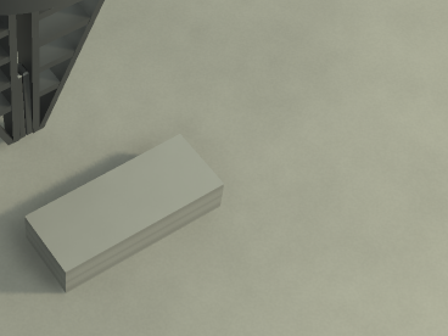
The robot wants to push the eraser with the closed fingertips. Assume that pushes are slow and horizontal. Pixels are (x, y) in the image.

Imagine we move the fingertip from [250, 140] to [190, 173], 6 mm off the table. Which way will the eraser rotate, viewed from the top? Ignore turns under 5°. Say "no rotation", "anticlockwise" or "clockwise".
no rotation
